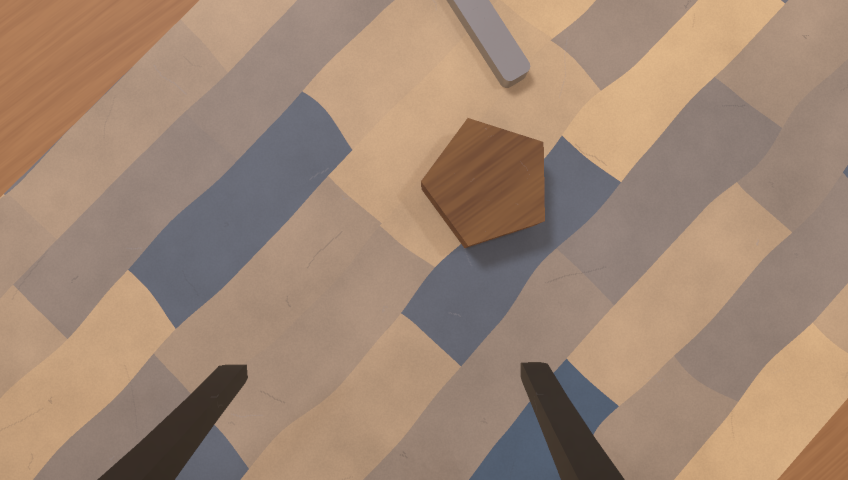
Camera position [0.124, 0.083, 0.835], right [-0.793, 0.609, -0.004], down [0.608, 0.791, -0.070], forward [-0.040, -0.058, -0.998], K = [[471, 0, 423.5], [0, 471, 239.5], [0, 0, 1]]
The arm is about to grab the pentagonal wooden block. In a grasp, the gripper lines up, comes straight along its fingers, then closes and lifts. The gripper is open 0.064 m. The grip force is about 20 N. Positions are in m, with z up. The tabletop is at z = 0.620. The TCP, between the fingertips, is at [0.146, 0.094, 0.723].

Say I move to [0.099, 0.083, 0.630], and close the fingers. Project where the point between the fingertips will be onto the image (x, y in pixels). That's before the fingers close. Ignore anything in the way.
[472, 239]

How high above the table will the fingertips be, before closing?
0.010 m

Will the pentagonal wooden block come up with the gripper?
No

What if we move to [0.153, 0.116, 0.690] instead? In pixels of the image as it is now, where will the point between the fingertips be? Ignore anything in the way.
[416, 421]

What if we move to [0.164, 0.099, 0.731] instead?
[326, 445]

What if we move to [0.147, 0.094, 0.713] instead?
[383, 363]

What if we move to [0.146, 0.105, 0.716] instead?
[408, 399]
